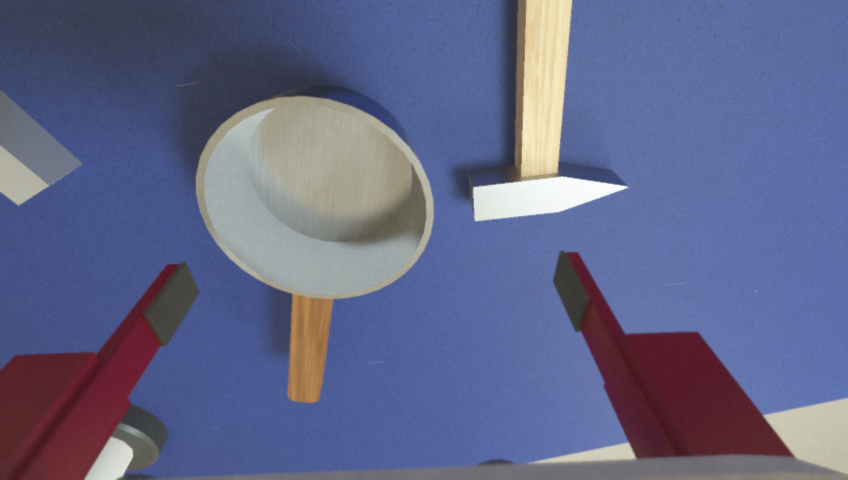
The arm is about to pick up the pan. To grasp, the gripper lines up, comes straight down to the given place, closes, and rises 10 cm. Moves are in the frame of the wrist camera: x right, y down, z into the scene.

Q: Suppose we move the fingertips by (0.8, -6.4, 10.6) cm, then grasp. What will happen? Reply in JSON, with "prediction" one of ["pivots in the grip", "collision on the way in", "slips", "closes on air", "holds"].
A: {"prediction": "pivots in the grip"}

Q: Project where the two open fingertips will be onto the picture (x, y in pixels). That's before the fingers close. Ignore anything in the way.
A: (330, 130) and (504, 125)

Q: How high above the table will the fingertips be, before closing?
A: 1.3 cm
